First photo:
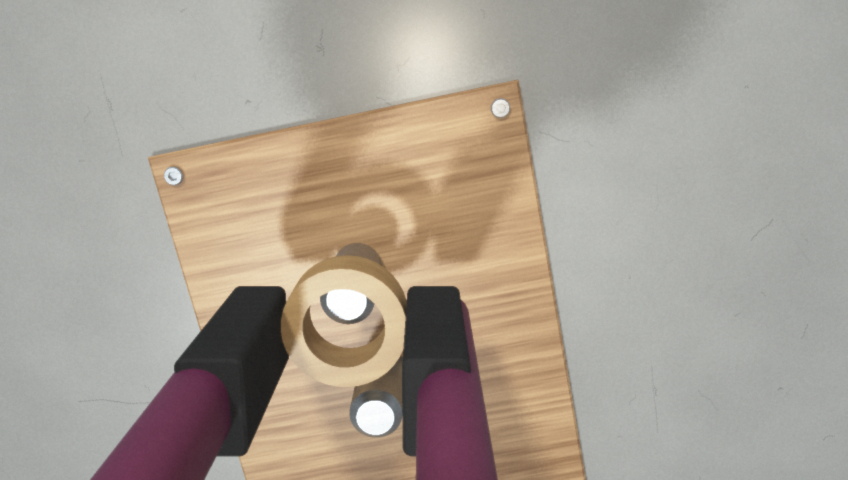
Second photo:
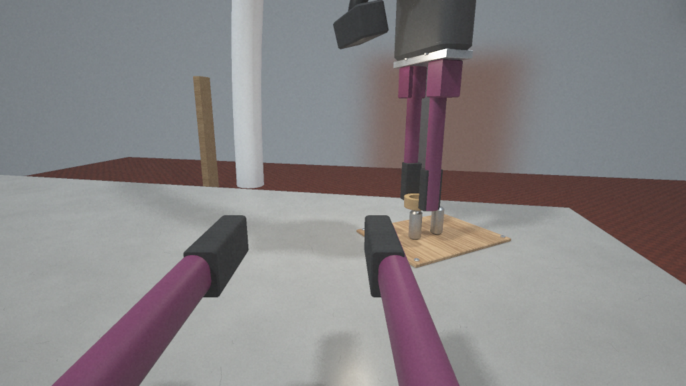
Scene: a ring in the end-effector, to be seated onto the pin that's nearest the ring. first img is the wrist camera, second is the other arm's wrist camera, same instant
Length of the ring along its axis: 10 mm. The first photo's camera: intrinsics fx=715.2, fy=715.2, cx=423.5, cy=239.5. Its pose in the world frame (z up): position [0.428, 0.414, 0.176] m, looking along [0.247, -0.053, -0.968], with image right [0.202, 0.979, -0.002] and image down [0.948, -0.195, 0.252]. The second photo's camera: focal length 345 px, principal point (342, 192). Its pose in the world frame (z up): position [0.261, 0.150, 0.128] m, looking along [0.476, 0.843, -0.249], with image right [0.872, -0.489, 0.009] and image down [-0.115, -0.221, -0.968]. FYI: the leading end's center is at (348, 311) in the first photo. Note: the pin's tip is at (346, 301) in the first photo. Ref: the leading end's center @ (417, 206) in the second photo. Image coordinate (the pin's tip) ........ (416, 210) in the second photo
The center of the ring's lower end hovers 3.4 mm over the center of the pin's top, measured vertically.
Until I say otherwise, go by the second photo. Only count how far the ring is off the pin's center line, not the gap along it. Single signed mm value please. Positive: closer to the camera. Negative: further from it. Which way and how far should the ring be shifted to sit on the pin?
1
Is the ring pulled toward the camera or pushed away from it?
pushed
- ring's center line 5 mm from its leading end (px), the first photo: (346, 320)
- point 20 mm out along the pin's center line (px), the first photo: (335, 337)
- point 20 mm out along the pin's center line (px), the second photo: (417, 190)
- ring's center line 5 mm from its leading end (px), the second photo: (417, 201)
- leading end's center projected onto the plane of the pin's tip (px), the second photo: (416, 210)
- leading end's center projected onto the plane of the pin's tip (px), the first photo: (350, 306)
